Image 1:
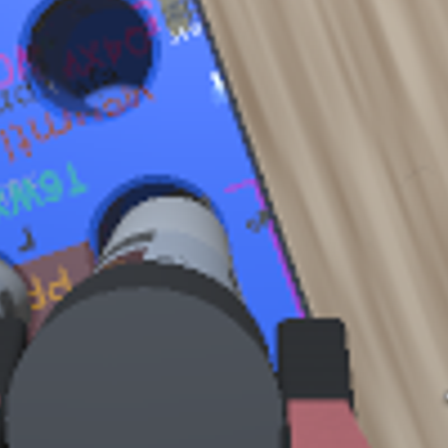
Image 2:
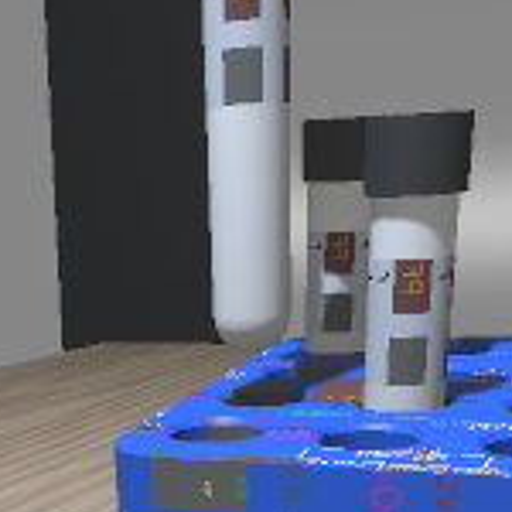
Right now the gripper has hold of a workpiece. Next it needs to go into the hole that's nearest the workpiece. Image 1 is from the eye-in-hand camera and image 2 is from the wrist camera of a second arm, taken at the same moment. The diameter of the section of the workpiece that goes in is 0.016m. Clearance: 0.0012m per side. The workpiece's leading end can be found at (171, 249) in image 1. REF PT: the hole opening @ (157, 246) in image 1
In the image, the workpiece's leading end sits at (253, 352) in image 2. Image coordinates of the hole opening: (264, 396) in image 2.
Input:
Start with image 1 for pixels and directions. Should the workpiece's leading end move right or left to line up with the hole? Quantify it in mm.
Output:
2.5 mm left

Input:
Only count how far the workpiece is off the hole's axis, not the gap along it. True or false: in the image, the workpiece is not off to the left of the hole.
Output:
True

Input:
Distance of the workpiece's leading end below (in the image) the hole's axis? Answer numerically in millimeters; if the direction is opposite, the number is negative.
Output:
-0.6

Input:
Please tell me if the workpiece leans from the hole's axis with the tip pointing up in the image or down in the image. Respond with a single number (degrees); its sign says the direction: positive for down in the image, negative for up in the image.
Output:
-1

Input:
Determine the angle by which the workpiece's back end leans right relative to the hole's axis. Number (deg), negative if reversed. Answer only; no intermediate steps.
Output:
2

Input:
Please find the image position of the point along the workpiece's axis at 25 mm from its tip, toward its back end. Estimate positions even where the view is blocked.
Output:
(167, 277)

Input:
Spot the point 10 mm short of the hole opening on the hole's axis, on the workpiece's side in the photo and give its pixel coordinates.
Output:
(153, 254)

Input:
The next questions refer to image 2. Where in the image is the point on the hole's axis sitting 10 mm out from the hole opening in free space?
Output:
(264, 347)

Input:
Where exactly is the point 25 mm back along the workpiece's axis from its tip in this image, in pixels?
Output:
(250, 221)

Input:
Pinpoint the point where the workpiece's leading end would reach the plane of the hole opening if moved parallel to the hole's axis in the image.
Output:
(253, 395)

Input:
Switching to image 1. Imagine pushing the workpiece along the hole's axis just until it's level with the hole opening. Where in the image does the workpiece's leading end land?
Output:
(174, 242)

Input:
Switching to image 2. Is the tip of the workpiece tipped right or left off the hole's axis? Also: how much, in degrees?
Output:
1 deg right
